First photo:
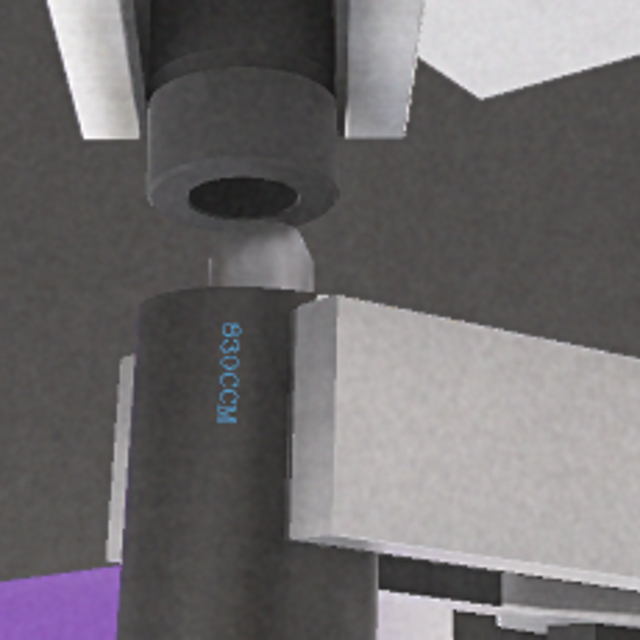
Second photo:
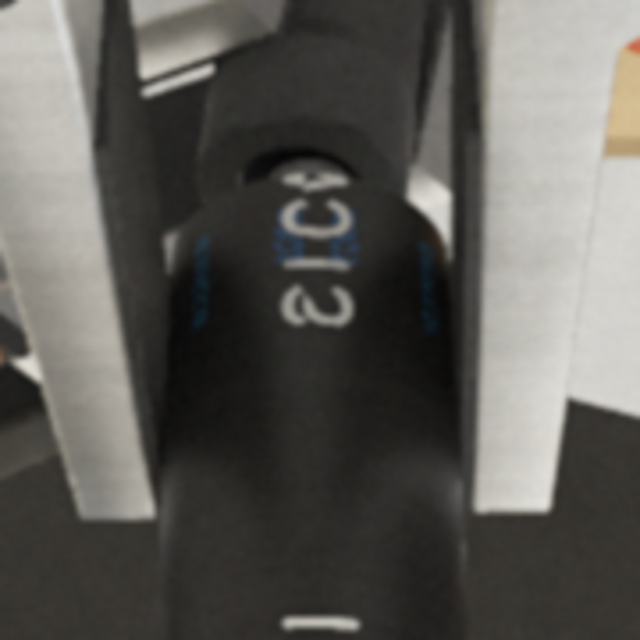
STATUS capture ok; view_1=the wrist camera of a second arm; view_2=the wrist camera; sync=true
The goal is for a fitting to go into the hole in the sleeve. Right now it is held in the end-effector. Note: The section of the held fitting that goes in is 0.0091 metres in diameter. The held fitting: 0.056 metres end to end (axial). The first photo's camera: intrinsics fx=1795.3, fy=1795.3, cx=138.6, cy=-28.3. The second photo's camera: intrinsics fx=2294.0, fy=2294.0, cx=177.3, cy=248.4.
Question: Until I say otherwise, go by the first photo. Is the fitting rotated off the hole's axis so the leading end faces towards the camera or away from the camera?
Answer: towards
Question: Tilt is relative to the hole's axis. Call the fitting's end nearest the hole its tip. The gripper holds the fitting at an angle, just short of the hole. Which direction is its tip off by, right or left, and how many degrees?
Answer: Right, 3 degrees
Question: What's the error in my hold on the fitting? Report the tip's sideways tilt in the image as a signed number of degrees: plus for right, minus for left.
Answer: 3°
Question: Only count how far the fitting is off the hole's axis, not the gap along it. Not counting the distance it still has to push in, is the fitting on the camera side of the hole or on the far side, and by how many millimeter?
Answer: On the far side, 2.3 mm.
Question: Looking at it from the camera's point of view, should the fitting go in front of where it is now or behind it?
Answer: front
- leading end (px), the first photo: (262, 230)
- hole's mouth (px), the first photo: (242, 199)
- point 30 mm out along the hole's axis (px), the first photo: (245, 552)
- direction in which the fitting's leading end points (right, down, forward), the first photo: [0.07, -0.91, 0.41]
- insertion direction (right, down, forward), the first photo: [0.02, -0.87, 0.49]
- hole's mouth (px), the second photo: (301, 188)
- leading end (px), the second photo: (308, 186)
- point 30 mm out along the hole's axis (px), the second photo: (260, 512)
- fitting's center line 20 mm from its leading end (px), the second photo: (310, 398)
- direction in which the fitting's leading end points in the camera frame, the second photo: [0.03, -0.78, 0.63]
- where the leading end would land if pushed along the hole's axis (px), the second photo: (311, 166)
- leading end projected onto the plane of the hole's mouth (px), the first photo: (262, 209)
